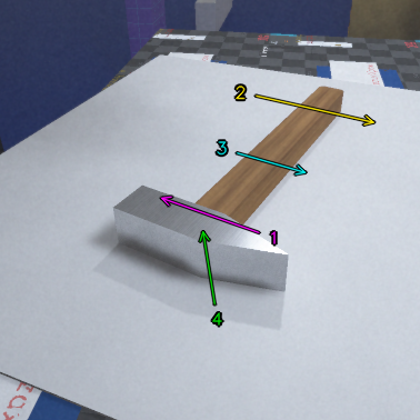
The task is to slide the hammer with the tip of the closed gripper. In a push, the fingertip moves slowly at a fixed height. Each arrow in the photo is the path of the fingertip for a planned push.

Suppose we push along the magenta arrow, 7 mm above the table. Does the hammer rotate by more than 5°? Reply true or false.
true
